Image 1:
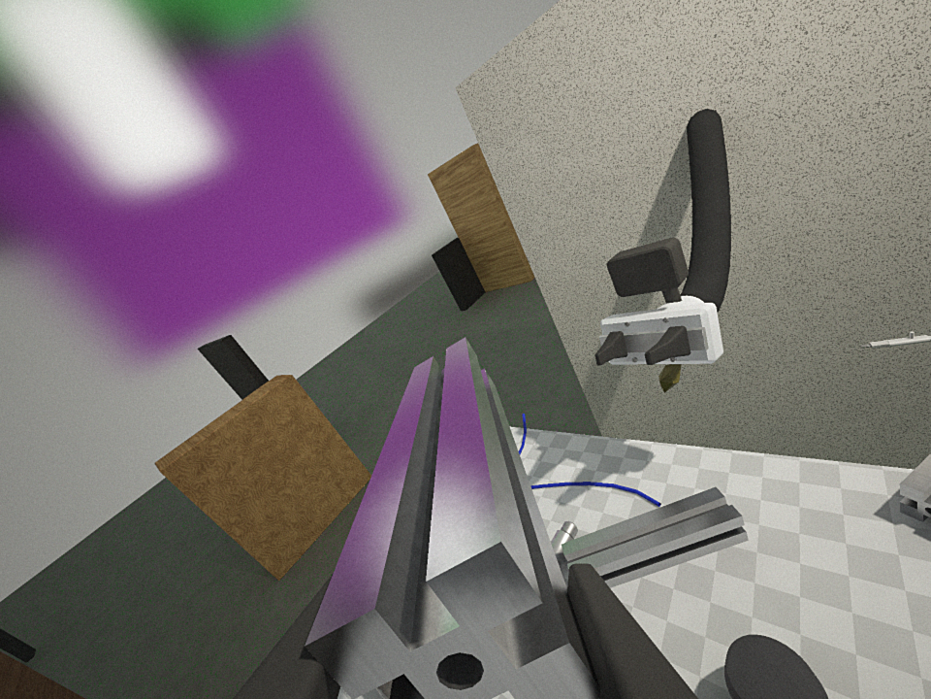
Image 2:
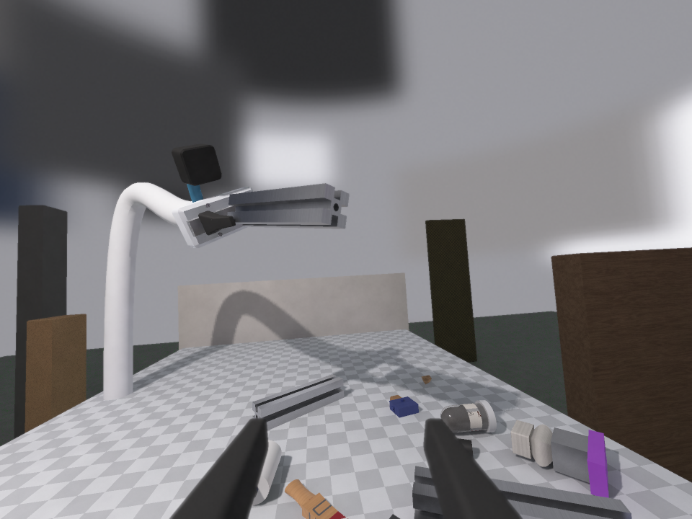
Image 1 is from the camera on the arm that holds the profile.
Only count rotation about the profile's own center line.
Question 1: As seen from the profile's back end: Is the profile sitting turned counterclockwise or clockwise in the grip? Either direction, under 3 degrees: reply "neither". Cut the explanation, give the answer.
counterclockwise
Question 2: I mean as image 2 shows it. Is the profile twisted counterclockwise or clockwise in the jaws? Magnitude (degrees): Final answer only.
clockwise, 31 degrees
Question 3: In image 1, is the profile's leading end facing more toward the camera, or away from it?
away
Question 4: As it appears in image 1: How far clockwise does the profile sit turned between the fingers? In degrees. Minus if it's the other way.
-31
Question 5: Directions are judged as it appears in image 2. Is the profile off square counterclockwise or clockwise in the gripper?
clockwise
